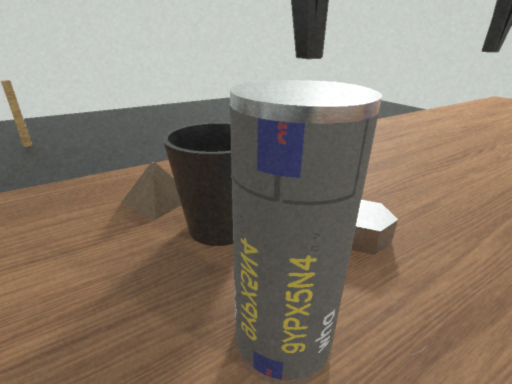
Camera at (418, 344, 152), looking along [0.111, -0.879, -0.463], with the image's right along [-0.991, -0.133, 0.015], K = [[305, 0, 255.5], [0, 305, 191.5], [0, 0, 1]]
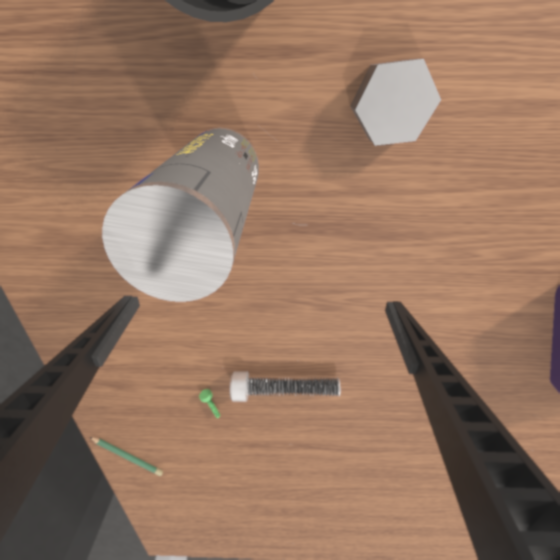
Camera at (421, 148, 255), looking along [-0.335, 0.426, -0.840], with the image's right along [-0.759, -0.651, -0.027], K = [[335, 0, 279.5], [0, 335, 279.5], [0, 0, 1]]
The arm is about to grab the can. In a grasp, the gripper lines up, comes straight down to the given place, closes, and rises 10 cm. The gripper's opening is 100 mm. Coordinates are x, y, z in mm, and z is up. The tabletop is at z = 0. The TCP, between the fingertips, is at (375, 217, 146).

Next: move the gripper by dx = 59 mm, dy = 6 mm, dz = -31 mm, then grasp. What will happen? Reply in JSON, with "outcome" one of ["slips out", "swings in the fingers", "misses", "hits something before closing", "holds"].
{"outcome": "slips out"}

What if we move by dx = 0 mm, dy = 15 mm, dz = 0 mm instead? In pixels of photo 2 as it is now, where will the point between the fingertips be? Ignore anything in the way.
(239, 324)

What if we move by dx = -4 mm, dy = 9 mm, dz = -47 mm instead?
(264, 265)

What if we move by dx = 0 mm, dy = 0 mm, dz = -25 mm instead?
(265, 270)

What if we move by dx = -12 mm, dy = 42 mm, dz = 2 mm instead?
(224, 373)

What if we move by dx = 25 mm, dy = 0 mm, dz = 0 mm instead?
(209, 267)

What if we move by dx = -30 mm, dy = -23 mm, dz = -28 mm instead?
(344, 273)

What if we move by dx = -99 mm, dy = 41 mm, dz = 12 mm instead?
(355, 463)
